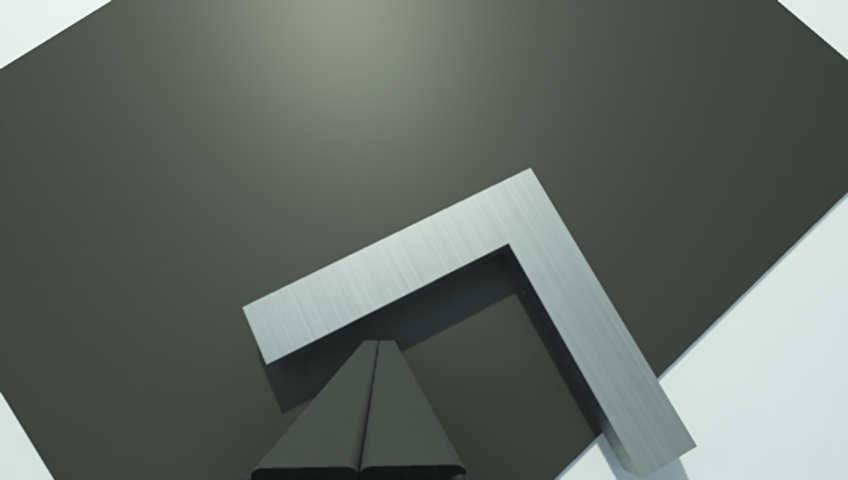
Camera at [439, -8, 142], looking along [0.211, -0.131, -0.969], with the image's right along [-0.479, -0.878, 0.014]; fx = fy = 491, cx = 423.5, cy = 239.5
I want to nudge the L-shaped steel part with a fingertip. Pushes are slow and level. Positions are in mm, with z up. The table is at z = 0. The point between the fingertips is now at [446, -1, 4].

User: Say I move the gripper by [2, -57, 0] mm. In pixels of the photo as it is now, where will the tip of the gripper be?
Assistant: [551, 251]

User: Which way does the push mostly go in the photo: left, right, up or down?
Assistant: right

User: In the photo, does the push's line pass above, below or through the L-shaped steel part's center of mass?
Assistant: Through it

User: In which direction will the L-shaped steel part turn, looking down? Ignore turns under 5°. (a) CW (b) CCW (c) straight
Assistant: c
